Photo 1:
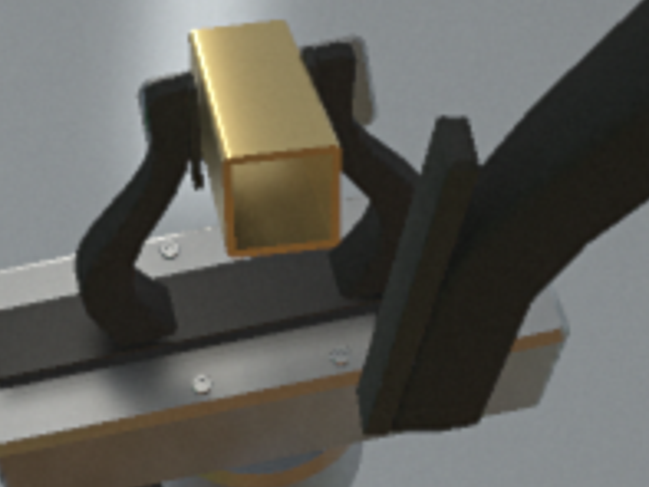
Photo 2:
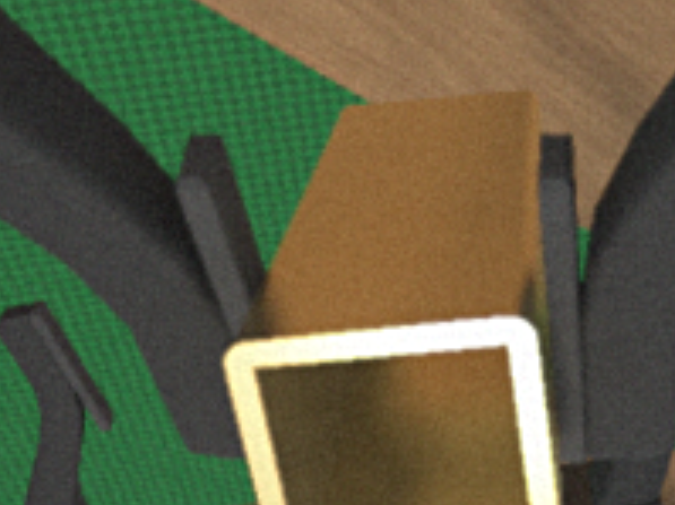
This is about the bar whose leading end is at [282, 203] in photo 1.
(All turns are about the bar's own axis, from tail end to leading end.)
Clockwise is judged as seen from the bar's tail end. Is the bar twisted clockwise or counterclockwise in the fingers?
Counterclockwise
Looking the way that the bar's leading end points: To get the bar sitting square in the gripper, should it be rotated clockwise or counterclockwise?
Clockwise
